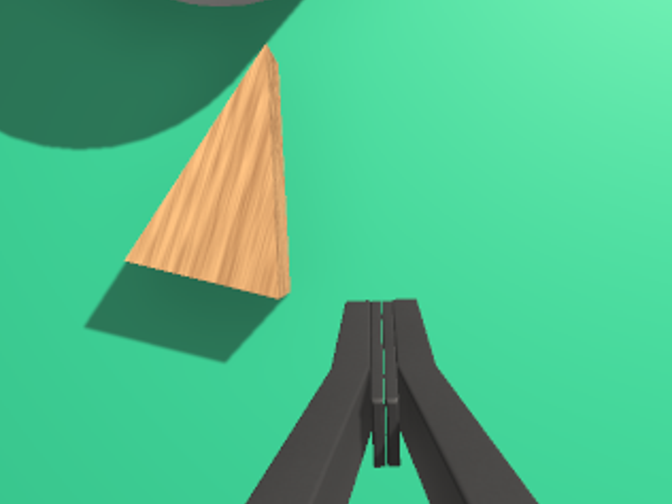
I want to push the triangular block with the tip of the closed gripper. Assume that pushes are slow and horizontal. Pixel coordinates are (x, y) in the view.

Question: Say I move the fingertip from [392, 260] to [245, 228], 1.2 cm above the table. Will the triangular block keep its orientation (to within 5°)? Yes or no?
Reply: No
